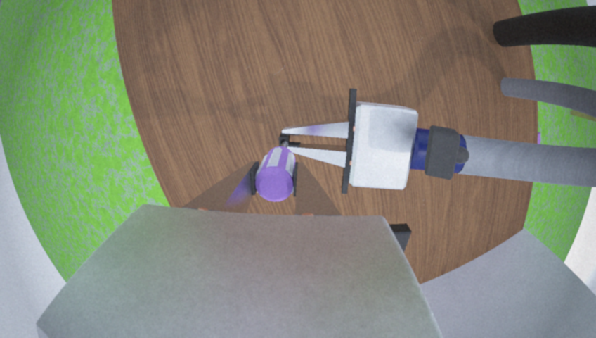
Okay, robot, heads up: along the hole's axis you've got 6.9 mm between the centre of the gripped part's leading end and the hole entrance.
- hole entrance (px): (283, 141)
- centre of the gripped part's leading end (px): (285, 143)
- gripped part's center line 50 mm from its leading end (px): (280, 162)
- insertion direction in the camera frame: [0.02, -0.37, 0.93]
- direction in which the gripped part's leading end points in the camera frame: [0.02, -0.37, 0.93]
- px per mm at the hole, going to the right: 1.0
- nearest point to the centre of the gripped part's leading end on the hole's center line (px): (282, 143)
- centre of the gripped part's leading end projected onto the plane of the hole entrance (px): (285, 142)
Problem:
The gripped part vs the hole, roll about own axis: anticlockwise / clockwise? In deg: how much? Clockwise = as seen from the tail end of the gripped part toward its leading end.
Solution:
Hard to tell from this view: probably between 20° clockwise and 21° anticlockwise. I'd look again from closer, or from another side.
